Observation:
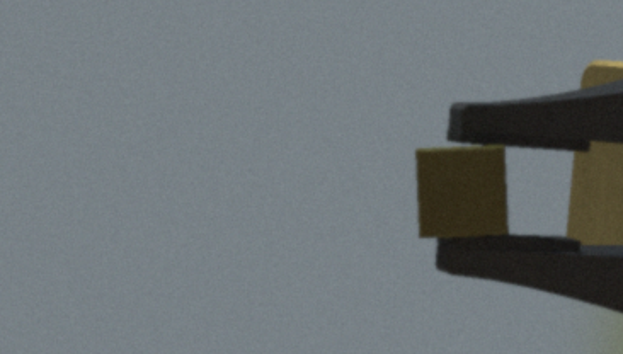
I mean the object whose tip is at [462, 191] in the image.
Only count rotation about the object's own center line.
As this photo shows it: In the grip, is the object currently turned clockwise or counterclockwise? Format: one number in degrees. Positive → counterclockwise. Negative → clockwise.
8
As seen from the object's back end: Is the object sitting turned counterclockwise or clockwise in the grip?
Clockwise
